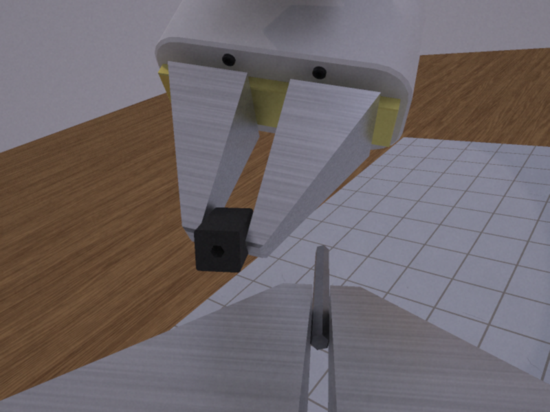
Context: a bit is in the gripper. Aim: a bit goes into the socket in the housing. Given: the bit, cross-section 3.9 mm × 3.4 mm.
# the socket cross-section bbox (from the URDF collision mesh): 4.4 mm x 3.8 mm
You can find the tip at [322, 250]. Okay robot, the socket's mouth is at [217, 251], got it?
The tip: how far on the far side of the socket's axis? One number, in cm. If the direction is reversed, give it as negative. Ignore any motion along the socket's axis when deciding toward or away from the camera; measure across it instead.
-1.22
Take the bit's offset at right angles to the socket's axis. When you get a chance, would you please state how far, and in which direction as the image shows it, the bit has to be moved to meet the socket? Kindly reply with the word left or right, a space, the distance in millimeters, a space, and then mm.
left 28.7 mm
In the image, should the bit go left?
Yes
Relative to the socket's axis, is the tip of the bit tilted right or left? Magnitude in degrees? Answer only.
0 degrees
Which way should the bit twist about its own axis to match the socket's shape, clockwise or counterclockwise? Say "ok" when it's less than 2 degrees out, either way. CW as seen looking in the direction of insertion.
clockwise
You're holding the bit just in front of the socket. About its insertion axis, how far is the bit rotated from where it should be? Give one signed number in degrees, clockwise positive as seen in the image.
-18°
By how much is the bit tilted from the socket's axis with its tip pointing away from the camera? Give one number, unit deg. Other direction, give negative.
0
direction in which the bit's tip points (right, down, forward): [0.11, -0.28, 0.95]
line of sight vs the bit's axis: 22 degrees
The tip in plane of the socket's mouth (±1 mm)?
no
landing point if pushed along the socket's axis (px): [322, 247]
